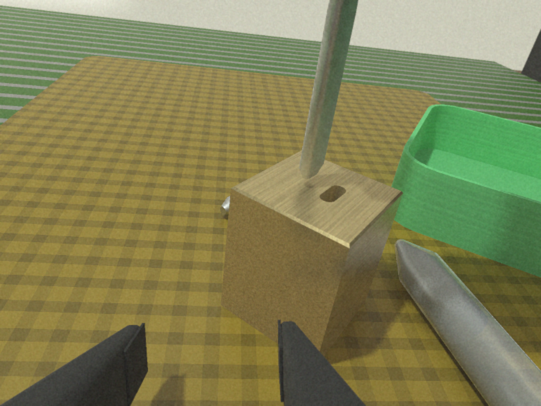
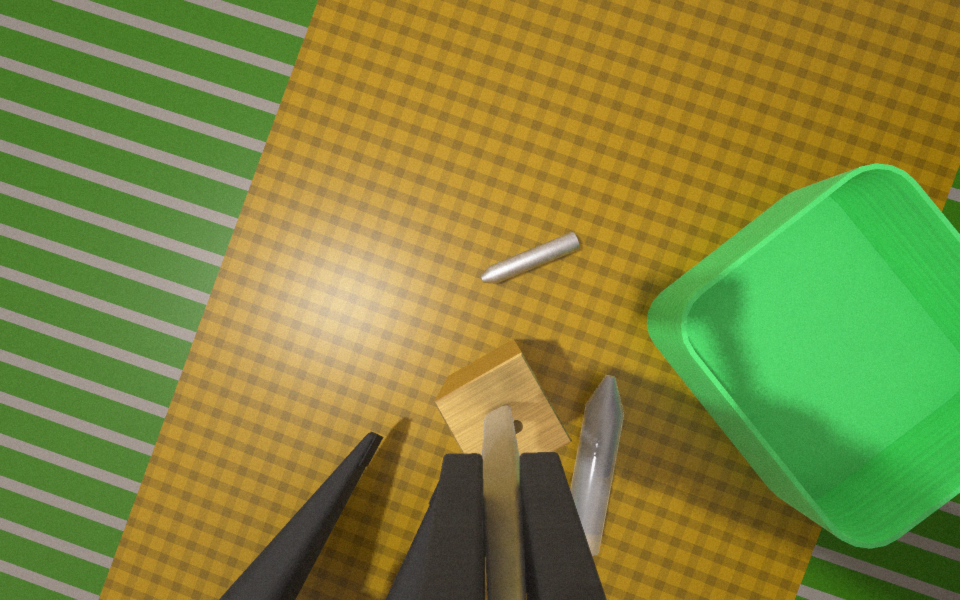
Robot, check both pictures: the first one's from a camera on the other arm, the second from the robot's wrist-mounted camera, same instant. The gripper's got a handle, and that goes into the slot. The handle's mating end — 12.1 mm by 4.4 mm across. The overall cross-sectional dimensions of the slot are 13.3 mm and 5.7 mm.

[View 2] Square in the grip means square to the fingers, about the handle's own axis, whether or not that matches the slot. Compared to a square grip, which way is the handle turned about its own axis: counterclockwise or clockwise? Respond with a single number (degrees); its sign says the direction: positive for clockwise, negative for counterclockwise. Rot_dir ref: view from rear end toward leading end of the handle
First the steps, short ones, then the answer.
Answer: Across its leading end, its midline runs from [490, 415] to [505, 408]
Square in the fingers, that would run from [489, 412] to [506, 411]
So it's rolled about 26° counterclockwise
=> -26
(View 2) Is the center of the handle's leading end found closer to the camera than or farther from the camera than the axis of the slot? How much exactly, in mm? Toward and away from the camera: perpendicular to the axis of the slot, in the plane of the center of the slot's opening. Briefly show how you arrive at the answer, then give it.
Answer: View 2: leading end at [497, 411], slot at [508, 430]
View 1: leading end at [309, 175], slot at [333, 193]
Let g be the gap along the axis, d the offset away from view 2's camera, and s the offset to the right in view 2
s ≈ -3.7 mm
In view 2 it looks -8.1 mm out along the axis: 0.34 g + 0.94 d + 0.03 s = -8.1
In view 1 it looks 4.4 mm out along the axis: 0.87 g - 0.34 d + 0.35 s = 4.4
Solving: g = 2.8 mm, d = -9.5 mm
=> Closer, 9.5 mm
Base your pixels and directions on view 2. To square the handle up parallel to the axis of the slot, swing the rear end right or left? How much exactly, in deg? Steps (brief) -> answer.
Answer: Leading end at [497, 411]
50 mm back along its center line: [500, 465]
If it were straight, that would be at [501, 464]
The difference has a component of 1.4 px left
At about 3.48 px/mm, that's 1.4 / 3.48 = 0.4 mm
Its rear end leans asin(0.4 / 50) = 0° that way
=> 0°
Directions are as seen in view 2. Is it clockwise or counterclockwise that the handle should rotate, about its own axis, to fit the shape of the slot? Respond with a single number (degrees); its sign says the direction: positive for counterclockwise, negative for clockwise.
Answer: +3
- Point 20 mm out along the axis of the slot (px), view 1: [346, 139]
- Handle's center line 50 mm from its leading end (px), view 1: [340, 21]
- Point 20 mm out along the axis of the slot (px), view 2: [511, 449]
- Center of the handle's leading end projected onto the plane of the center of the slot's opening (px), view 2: [497, 409]
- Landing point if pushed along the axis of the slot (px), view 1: [308, 182]
